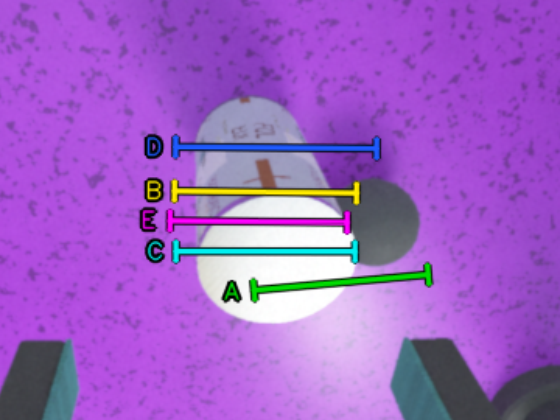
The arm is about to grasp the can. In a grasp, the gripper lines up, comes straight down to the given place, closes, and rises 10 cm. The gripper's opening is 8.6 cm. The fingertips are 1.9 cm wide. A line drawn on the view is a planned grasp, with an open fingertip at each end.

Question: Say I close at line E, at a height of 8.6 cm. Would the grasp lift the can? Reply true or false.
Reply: true
